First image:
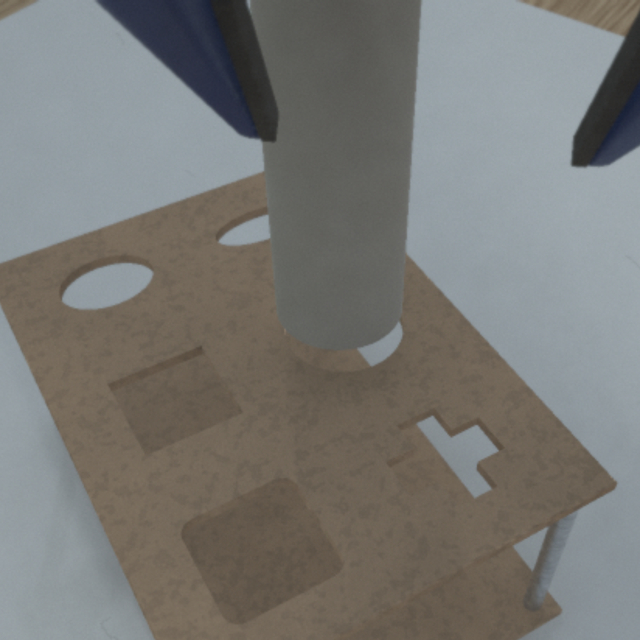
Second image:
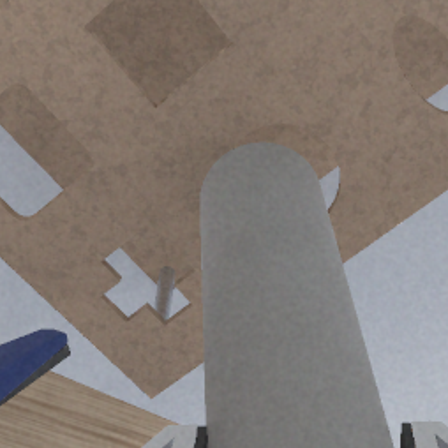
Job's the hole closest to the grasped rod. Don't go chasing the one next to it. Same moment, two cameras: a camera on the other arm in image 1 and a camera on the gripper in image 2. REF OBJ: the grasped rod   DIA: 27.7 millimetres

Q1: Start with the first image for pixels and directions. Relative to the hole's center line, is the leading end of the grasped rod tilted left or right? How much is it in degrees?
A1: Left, 1°

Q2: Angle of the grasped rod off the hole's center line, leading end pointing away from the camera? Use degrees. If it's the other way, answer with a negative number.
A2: -3

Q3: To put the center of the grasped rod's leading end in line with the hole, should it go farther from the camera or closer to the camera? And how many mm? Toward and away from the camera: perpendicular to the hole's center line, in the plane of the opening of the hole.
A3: Farther, 5 mm

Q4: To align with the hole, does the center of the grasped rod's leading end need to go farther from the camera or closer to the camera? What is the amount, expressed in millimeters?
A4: Farther, 5 mm

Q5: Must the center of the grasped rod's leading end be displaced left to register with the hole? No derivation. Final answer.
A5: No

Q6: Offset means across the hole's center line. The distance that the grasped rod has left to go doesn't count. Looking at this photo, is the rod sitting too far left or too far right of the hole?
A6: It's sitting too far left.

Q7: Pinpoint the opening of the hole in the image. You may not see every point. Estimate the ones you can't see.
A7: [343, 326]

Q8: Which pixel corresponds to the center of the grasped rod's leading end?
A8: [339, 312]

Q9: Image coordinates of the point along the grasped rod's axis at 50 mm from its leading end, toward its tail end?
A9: [337, 101]

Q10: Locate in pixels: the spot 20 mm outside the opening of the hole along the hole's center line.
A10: [342, 261]

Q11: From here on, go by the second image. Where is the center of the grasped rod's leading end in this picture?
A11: [260, 198]

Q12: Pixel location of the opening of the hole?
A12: [281, 182]

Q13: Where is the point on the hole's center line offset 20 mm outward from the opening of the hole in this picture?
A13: [283, 217]

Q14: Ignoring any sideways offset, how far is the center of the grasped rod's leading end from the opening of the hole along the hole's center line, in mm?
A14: 10 mm

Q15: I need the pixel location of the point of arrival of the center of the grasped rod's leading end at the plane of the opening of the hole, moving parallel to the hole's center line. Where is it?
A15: [260, 182]

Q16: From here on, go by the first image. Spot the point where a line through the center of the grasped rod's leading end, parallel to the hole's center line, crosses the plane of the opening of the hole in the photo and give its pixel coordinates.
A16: [340, 341]

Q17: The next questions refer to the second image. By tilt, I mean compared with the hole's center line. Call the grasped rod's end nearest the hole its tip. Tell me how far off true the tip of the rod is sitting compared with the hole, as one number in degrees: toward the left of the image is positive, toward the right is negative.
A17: 3°
